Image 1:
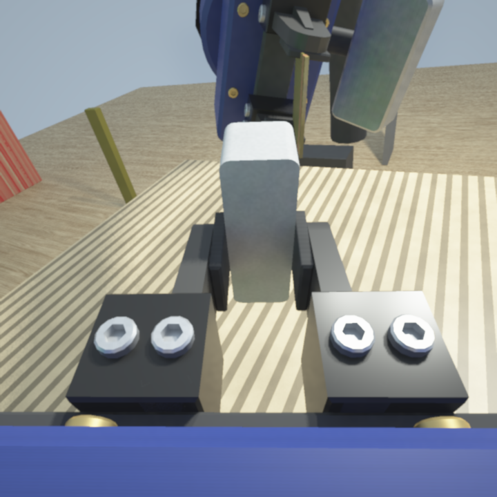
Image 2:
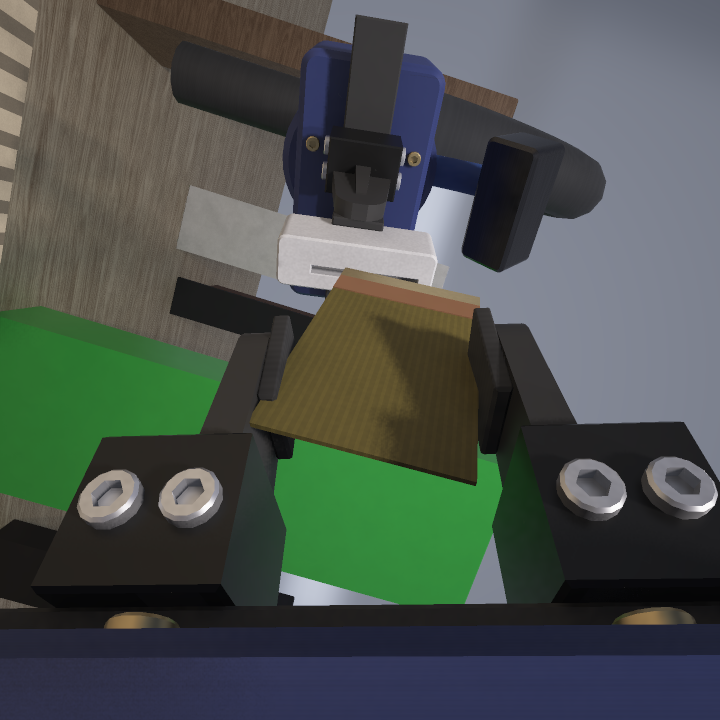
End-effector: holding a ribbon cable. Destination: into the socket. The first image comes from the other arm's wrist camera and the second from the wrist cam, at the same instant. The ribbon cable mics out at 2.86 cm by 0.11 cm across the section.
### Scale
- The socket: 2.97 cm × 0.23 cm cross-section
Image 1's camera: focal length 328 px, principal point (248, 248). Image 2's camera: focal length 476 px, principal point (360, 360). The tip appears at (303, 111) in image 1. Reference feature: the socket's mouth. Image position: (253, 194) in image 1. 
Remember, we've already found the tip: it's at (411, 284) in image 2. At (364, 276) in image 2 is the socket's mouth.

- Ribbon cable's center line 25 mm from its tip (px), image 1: (298, 97)
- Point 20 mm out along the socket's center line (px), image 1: (253, 154)
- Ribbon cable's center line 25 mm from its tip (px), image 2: (392, 344)
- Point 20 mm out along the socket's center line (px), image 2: (363, 314)
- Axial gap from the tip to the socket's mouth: 31 mm
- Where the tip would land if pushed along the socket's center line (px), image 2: (403, 228)
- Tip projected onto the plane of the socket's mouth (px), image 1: (317, 165)
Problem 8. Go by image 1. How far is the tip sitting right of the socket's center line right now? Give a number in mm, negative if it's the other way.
16
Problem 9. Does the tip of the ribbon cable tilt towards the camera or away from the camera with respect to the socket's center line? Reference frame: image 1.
Towards
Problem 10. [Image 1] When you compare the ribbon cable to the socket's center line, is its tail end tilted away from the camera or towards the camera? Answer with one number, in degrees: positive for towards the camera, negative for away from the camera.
-12
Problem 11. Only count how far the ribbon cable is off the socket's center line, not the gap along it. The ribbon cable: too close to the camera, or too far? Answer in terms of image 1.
Too close
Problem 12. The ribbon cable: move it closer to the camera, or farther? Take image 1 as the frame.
Farther
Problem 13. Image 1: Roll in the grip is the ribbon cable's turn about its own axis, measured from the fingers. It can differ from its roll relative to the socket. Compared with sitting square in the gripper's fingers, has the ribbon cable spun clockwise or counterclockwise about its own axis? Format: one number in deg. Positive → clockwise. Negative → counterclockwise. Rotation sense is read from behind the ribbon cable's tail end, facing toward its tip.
11
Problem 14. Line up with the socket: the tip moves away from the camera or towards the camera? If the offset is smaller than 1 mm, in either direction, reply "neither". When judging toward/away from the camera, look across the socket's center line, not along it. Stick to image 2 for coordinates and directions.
Away
